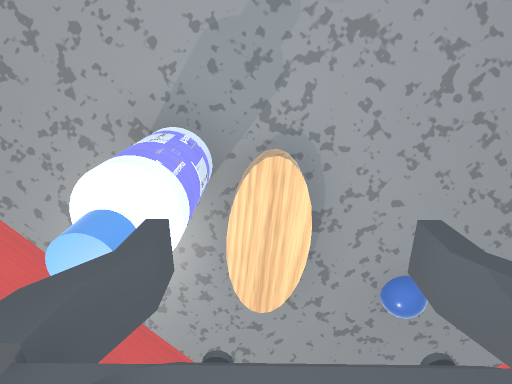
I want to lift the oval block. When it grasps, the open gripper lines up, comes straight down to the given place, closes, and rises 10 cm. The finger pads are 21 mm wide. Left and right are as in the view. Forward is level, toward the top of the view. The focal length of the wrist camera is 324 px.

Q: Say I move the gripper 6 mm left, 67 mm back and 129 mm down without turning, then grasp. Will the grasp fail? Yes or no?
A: No

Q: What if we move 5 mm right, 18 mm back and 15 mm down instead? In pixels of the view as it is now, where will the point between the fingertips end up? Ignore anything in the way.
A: (299, 265)

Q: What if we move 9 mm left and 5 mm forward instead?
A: (264, 233)

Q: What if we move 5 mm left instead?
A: (277, 246)

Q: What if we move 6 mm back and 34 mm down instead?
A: (284, 218)

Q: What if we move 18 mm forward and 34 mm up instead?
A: (306, 255)

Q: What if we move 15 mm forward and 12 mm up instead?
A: (296, 224)

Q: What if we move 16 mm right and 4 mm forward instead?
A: (338, 238)

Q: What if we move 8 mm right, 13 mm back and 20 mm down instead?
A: (304, 249)
